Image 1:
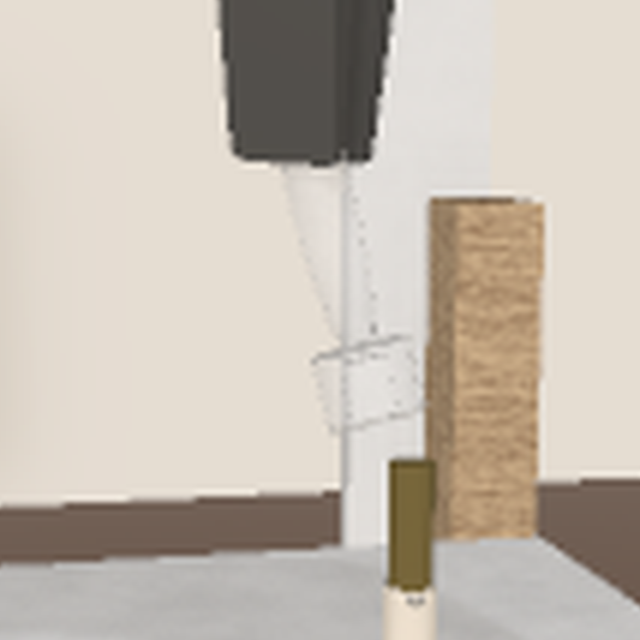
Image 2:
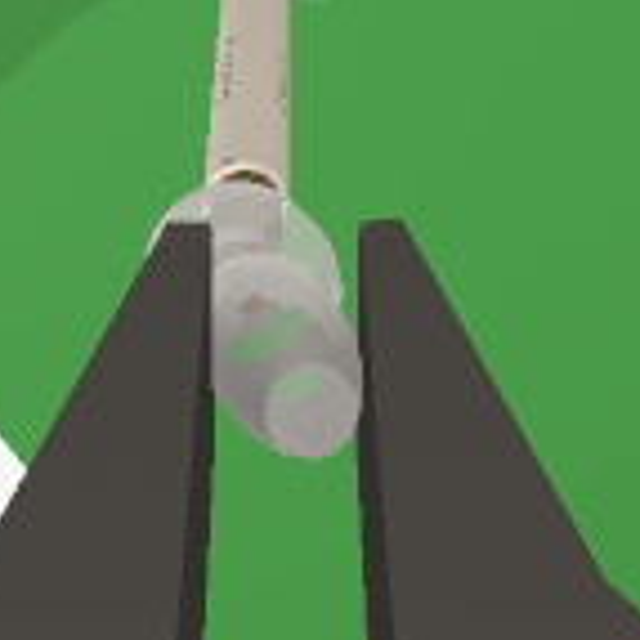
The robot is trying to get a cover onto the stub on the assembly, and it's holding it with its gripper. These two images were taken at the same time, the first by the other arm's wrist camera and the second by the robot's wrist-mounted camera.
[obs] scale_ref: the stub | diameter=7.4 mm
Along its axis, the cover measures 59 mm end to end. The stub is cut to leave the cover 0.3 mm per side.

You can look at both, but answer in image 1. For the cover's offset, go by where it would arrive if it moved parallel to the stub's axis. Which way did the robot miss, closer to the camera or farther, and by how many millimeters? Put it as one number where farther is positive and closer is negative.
+1.6 mm
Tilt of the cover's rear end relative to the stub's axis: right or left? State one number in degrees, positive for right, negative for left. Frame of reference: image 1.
-15
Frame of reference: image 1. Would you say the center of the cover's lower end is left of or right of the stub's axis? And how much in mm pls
5.3 mm left
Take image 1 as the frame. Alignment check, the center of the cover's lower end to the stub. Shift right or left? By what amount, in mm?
5.3 mm right
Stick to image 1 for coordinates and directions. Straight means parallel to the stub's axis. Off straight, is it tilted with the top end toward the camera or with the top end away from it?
Top away
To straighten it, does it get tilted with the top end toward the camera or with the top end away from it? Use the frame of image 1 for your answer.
Top toward
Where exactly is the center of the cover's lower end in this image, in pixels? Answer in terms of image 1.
x=378, y=421
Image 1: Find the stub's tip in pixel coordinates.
x=412, y=461
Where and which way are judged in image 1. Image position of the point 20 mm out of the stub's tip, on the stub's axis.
x=414, y=333
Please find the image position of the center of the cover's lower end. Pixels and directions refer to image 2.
x=234, y=271
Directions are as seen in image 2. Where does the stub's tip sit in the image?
x=241, y=297
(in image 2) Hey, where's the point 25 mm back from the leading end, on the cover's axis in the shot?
x=259, y=317
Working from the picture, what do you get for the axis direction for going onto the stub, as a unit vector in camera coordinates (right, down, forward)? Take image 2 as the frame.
[-0.02, -0.29, 0.96]
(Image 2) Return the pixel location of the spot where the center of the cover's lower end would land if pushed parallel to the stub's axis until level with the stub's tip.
x=236, y=240
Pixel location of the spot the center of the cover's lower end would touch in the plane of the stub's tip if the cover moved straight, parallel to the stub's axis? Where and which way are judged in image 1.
x=378, y=459
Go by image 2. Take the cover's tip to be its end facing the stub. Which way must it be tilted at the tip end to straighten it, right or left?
right
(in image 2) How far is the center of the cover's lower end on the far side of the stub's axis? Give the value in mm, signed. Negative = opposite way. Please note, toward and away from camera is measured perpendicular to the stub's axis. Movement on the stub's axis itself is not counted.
-5.5
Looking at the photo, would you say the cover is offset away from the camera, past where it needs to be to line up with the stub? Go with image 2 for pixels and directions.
No
